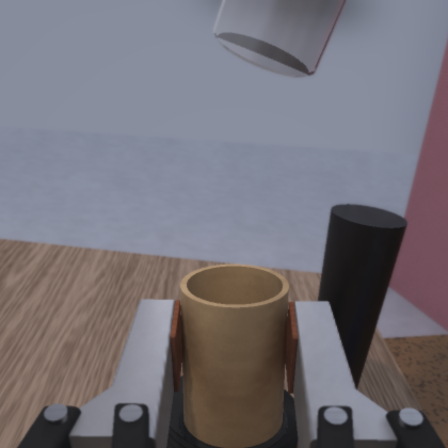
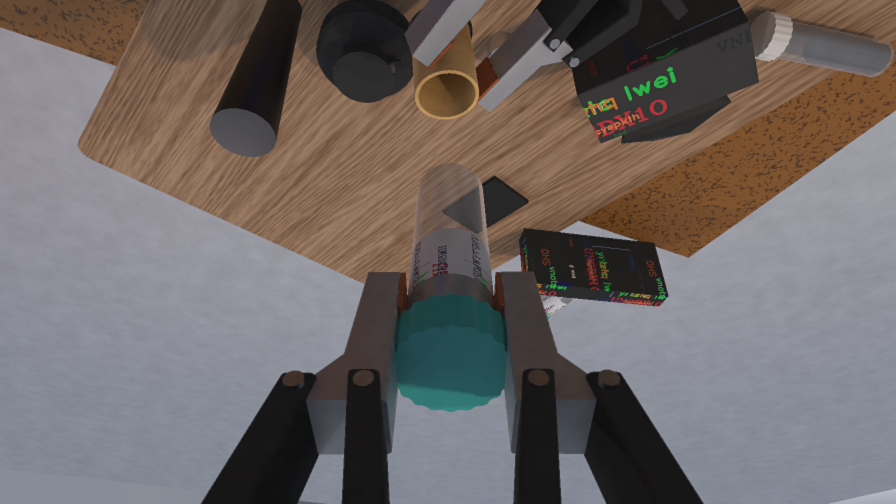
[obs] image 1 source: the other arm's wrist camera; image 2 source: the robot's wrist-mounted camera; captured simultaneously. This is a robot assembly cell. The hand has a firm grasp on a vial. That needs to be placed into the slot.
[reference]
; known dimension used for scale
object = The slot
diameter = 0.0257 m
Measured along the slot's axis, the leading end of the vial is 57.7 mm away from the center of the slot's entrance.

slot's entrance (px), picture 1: (234, 283)
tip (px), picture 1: (263, 54)
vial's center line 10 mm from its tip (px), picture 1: (280, 10)
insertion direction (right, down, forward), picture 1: [-0.01, 0.93, 0.38]
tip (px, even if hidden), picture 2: (450, 191)
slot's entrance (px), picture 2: (447, 96)
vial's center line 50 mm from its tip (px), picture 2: (450, 269)
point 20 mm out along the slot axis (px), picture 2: (450, 128)
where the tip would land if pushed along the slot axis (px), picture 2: (439, 87)
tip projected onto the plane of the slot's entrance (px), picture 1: (257, 286)
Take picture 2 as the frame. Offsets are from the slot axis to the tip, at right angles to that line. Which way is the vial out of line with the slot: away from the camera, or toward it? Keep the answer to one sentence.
It is out of line toward the camera.
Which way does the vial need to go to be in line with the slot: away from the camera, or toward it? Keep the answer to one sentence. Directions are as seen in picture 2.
It needs to go away from the camera.
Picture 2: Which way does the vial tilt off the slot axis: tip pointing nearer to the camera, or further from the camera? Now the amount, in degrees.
further, 23°
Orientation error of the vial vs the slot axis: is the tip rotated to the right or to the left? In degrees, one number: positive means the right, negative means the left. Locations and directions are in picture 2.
3
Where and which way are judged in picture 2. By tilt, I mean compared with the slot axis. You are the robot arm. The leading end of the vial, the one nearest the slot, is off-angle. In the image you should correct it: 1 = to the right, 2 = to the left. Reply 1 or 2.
2
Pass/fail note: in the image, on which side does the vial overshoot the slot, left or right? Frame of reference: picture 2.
Left
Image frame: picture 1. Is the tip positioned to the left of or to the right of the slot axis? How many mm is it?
right, 6.0 mm
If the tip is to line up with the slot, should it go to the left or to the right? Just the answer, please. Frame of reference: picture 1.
left
